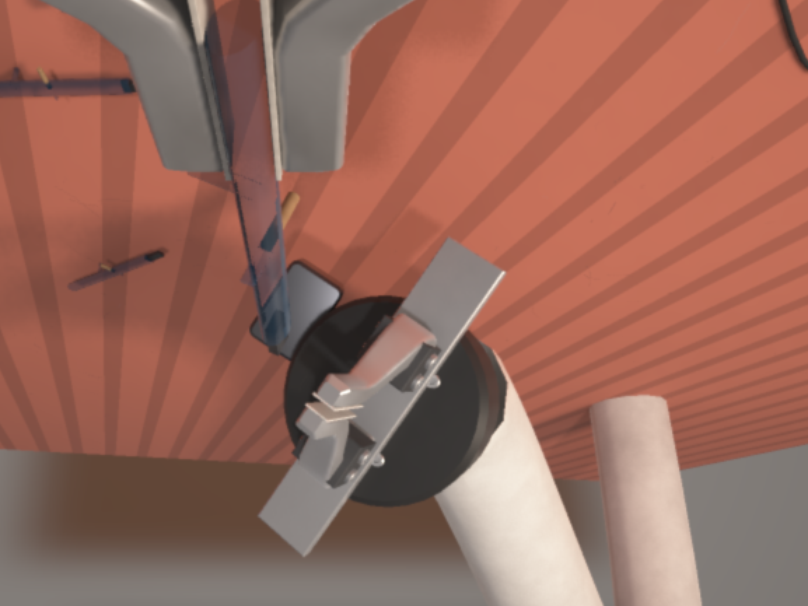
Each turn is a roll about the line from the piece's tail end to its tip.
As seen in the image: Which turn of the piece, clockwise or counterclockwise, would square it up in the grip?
Counterclockwise

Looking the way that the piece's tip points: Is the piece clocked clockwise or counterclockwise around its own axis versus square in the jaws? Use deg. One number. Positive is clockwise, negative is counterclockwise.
24

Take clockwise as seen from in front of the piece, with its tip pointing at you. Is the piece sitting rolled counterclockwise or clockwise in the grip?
Counterclockwise

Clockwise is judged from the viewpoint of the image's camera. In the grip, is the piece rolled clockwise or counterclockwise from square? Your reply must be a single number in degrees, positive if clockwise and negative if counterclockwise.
24
